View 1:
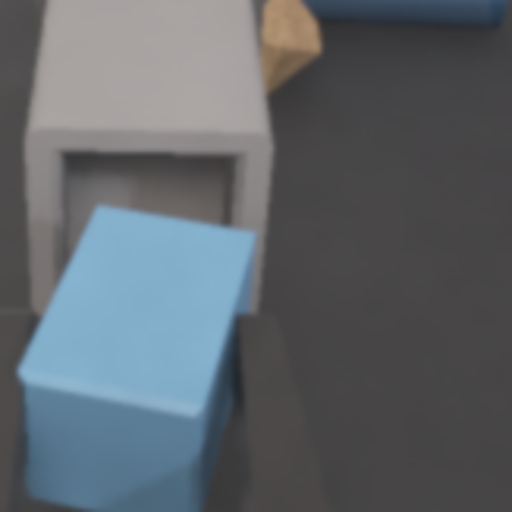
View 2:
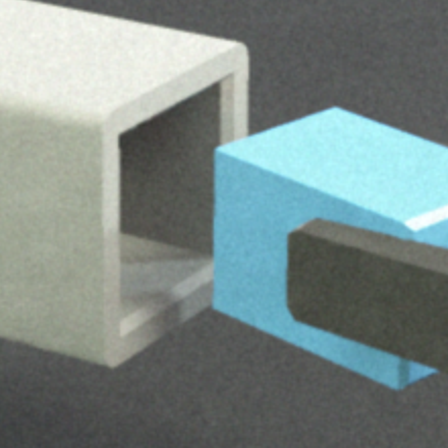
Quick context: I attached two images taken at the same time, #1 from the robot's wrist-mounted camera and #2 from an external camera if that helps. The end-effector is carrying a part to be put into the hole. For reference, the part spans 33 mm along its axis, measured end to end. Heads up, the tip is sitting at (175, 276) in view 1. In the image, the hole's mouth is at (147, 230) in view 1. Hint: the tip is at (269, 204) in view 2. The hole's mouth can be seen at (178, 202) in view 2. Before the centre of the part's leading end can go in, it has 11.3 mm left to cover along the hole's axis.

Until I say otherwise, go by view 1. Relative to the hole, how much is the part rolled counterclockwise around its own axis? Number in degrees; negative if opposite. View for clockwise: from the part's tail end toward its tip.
0
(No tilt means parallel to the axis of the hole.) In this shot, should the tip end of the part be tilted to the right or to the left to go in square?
It should be tilted to the left.
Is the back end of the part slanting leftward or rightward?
It slants leftward.
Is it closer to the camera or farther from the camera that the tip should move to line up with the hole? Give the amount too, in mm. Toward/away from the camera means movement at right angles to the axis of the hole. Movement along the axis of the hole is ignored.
0.6 mm farther
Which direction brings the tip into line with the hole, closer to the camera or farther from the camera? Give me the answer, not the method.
farther
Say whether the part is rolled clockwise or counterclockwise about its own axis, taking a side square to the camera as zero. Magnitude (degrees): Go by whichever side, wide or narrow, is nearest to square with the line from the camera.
14° counterclockwise
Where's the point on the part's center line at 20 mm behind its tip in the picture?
(137, 378)
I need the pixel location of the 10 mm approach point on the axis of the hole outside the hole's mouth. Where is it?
(146, 274)
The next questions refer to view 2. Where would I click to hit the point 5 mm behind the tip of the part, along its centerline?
(297, 216)
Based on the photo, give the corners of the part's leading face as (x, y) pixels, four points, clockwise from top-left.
(215, 152), (324, 114), (321, 254), (213, 296)
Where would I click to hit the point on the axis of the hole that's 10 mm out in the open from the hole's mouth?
(245, 217)
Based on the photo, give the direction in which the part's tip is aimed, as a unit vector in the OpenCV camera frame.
[-0.69, -0.23, 0.69]
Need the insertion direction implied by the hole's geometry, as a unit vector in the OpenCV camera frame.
[-0.85, -0.16, 0.51]
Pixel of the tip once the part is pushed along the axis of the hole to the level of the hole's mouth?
(194, 187)
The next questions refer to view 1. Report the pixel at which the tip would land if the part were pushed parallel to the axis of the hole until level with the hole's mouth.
(173, 226)
